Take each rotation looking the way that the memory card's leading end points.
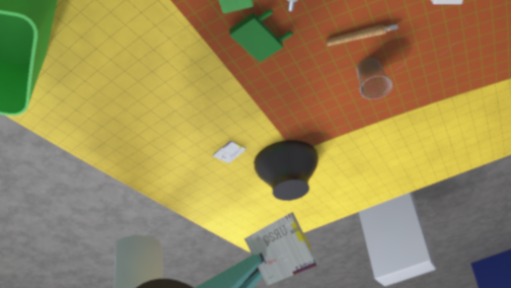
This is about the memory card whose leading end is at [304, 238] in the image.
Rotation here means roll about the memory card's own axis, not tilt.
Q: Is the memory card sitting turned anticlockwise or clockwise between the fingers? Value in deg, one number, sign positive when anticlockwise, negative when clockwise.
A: -18

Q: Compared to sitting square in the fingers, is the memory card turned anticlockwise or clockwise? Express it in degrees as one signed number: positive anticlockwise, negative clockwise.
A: -18
